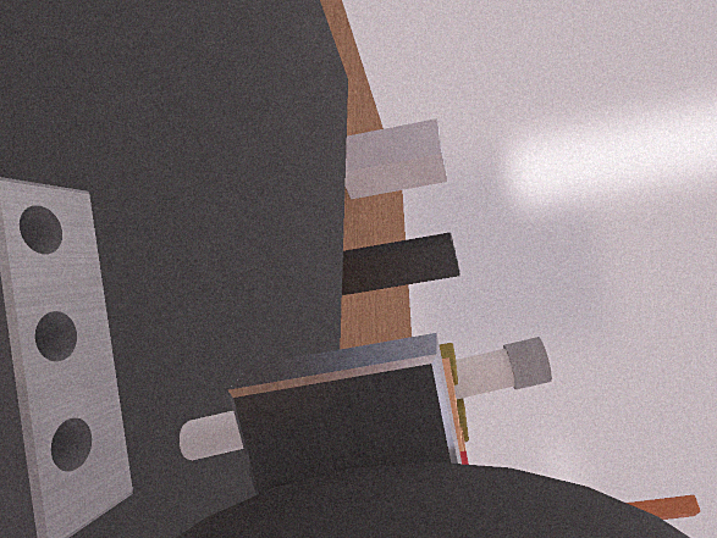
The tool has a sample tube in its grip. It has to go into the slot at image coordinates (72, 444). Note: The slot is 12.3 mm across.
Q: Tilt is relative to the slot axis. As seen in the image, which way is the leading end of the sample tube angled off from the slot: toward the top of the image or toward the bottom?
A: bottom

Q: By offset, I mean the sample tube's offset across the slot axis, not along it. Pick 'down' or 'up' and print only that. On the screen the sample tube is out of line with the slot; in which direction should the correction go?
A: up

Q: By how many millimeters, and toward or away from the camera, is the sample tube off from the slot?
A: 17.9 mm away from the camera.

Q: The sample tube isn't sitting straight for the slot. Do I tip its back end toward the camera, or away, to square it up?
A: Toward
